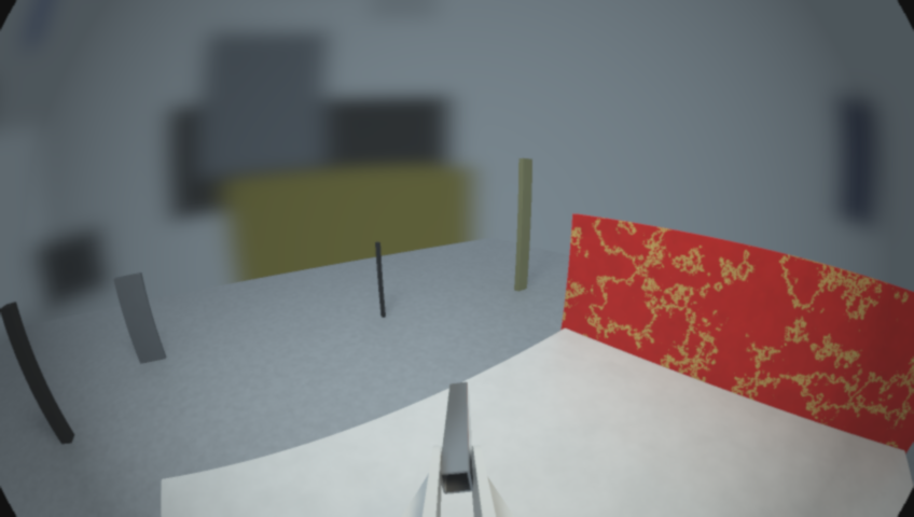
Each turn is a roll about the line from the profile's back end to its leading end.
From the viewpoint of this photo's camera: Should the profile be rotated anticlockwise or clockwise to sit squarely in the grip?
clockwise

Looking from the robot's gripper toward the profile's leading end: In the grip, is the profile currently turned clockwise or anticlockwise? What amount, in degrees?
anticlockwise, 9°
